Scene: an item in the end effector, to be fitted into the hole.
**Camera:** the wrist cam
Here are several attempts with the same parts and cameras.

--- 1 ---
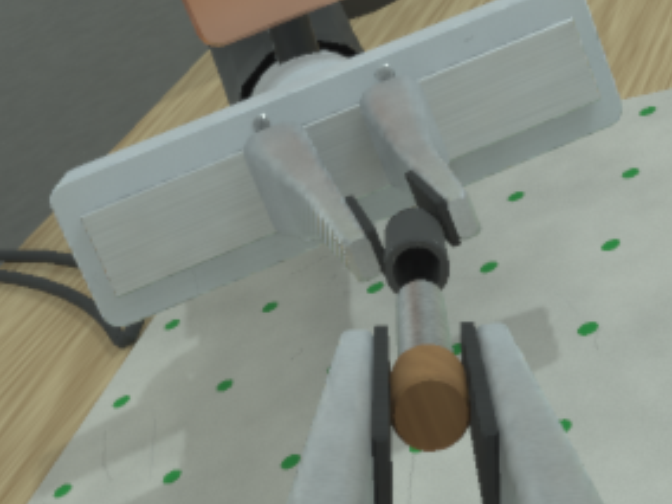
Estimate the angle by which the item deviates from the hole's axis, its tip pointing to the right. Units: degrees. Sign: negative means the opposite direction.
0

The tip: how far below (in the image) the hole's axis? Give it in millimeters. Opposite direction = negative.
0.0

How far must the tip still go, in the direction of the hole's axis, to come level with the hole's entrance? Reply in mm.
Hard to tell from nearly end-on: probably 12 to 35 mm. A side view would settle it.

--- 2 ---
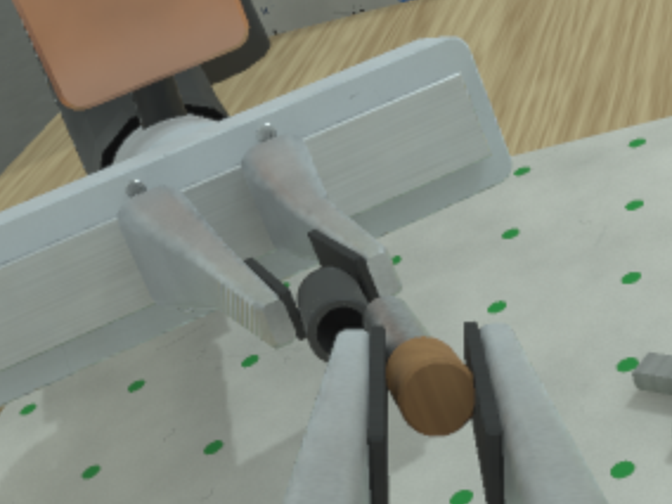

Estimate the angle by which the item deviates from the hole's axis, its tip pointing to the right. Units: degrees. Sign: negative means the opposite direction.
0

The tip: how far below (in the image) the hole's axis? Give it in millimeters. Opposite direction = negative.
-2.4

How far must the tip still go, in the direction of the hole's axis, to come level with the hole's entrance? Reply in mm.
Hard to tell from nearly end-on: probably 0 to 17 mm. A side view would settle it.

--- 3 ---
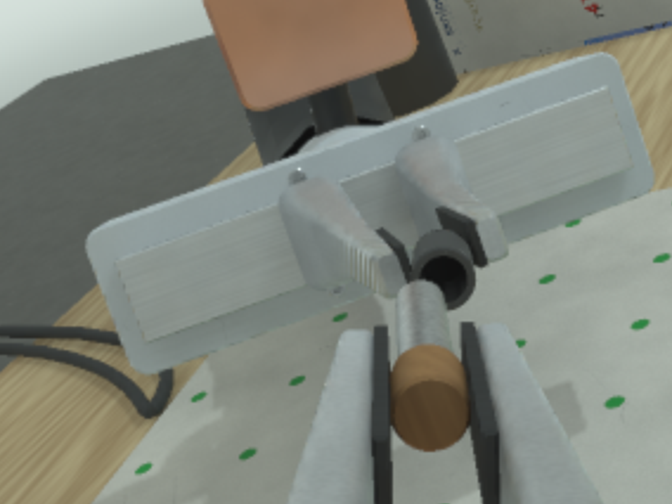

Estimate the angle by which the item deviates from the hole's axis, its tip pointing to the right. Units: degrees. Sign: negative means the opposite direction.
-2

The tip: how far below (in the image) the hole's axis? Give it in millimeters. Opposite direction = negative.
0.3

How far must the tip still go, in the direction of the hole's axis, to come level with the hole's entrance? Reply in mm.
Hard to tell from nearly end-on: probably 12 to 35 mm. A side view would settle it.

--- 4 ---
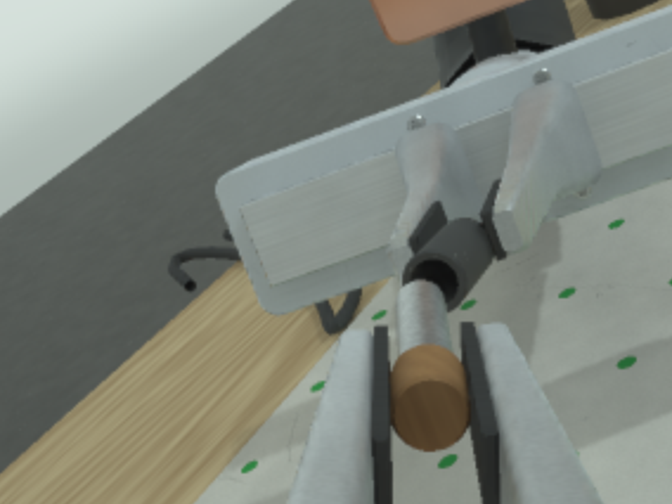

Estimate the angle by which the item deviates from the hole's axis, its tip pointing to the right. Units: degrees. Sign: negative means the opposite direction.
-15

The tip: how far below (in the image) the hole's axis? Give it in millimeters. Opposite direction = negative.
-0.7

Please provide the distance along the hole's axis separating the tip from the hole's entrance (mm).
14.0 mm

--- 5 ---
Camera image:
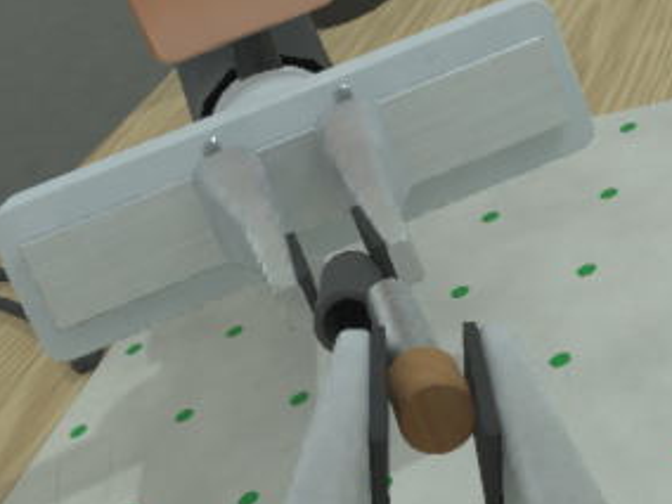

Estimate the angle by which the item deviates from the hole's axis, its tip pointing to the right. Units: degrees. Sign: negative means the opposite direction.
-6

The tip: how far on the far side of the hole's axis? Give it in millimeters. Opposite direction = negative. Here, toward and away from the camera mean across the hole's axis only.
-3.7

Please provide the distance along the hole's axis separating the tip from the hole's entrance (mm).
0.5 mm

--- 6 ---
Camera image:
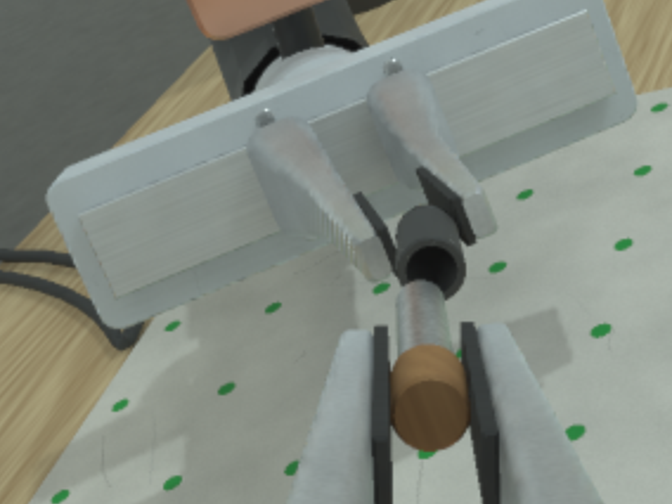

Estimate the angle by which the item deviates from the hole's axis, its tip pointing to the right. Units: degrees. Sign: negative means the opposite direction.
0

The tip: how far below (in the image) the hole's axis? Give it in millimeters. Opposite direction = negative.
2.8

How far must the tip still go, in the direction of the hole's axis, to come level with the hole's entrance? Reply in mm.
Hard to tell from nearly end-on: probably 1 to 23 mm. A side view would settle it.

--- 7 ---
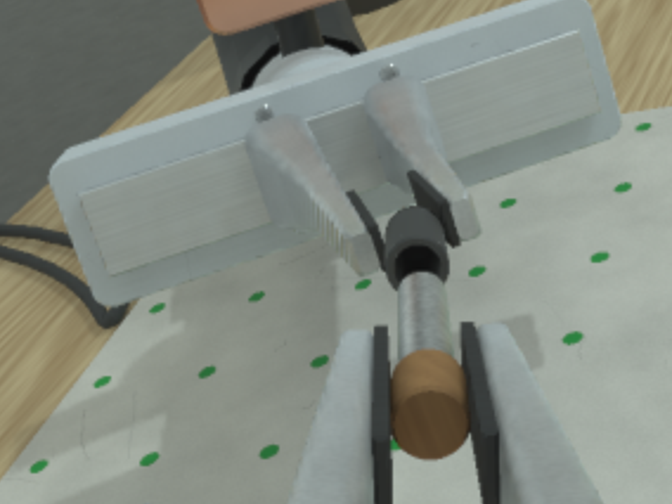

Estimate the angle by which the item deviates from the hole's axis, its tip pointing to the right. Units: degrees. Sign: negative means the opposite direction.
0

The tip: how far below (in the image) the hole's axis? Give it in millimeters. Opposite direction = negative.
-1.7

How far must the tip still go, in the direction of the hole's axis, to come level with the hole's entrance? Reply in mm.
Hard to tell from nearly end-on: probably 15 to 38 mm. A side view would settle it.

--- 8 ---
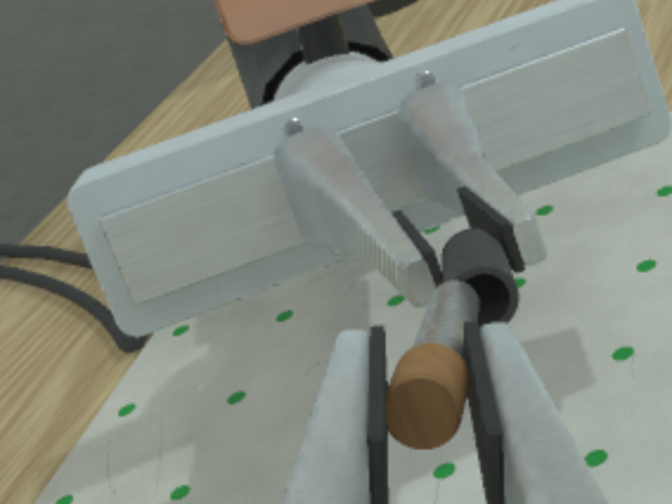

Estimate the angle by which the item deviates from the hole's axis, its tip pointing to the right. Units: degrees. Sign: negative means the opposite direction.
7

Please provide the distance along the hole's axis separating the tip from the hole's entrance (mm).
0.6 mm
